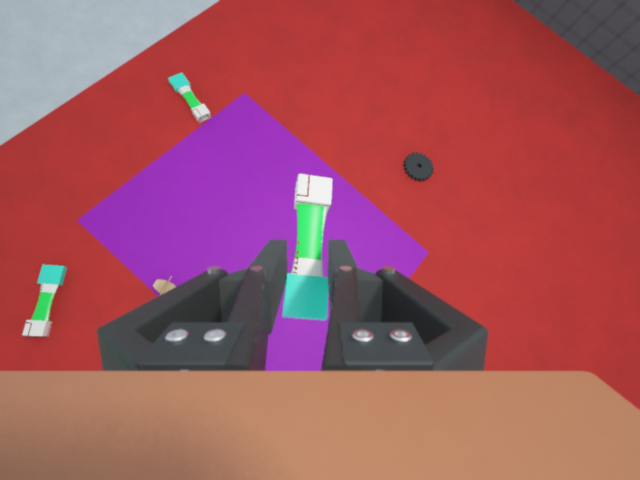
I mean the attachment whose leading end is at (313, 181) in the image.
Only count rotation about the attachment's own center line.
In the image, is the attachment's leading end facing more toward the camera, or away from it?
Away
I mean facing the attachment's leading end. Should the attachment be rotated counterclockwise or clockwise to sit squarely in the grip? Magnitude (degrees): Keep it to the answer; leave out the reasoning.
11° clockwise
